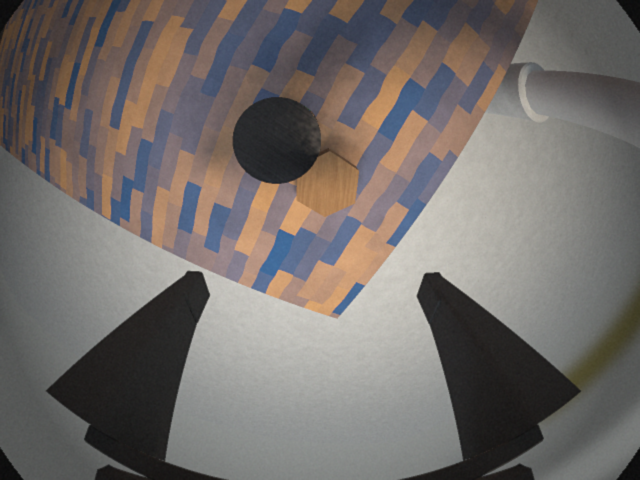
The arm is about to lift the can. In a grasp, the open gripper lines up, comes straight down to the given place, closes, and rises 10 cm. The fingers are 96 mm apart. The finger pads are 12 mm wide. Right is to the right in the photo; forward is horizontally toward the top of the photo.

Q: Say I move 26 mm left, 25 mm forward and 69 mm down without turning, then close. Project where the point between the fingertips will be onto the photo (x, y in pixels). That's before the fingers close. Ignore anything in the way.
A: [272, 182]

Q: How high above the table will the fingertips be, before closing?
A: 130 mm

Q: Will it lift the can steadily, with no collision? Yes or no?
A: No

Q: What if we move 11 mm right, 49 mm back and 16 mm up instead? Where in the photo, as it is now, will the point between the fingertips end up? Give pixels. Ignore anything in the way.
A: [337, 375]

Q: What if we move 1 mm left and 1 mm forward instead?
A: [311, 286]
